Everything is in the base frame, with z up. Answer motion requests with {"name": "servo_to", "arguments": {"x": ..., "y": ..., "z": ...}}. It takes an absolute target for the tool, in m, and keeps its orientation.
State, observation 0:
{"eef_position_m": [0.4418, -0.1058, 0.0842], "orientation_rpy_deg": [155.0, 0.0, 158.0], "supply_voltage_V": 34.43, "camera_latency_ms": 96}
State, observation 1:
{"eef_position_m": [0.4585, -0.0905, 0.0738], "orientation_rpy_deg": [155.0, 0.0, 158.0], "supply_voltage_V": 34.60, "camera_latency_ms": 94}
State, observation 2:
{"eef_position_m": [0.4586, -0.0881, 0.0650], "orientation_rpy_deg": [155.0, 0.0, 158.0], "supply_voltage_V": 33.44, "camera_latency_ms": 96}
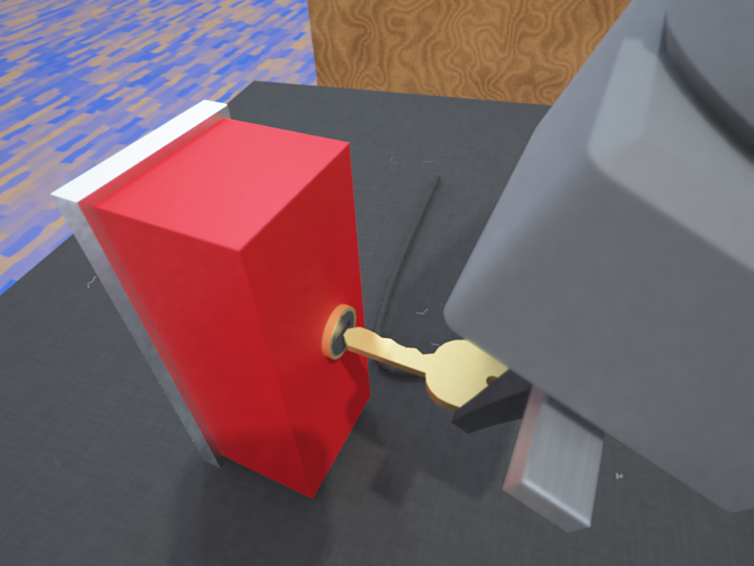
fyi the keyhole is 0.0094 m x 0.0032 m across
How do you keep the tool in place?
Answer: {"name": "servo_to", "arguments": {"x": 0.4586, "y": -0.0881, "z": 0.0650}}
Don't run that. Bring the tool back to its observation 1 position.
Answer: {"name": "servo_to", "arguments": {"x": 0.4585, "y": -0.0905, "z": 0.0738}}
